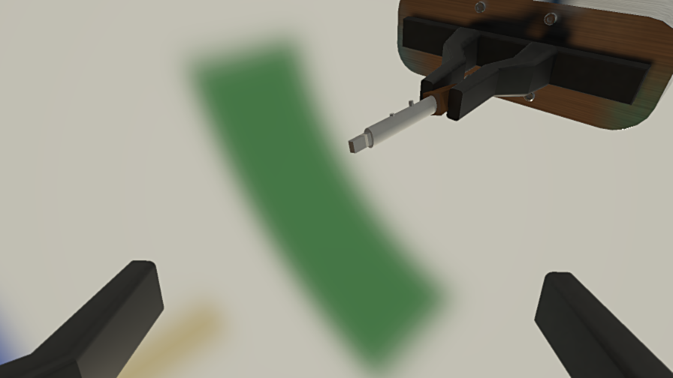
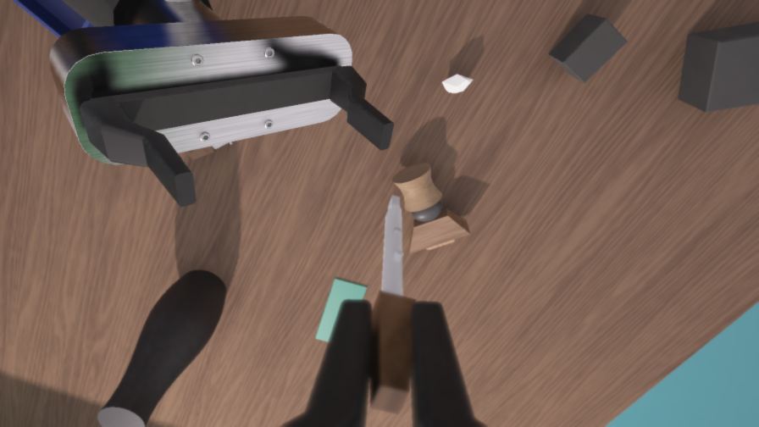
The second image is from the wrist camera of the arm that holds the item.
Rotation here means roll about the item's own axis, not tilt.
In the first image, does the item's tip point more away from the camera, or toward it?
Toward
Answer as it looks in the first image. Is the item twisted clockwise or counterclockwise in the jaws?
Counterclockwise
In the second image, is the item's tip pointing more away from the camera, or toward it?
Away
